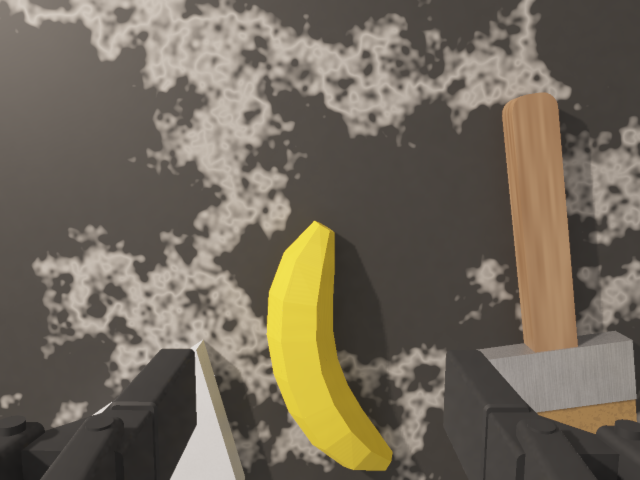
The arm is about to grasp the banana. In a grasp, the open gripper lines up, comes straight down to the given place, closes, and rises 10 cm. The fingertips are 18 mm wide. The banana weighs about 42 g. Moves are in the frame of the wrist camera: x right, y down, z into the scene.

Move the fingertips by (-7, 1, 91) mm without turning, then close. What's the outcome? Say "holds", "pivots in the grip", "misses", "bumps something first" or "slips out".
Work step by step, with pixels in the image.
Open fingertips: (228, 329) and (376, 330)
Their height above the table: 8 mm
Way in: clear.
The fingers overlap it by 16 mm from their tips.
Width at the pads: 29 mm
Once gripped, the pads press on it about 5° from head-on.
Weight: about 42 g
Center of mass: (317, 363), 15 mm horizontally from the middle of where it's gripped
The pads can hold that.
Answer: holds
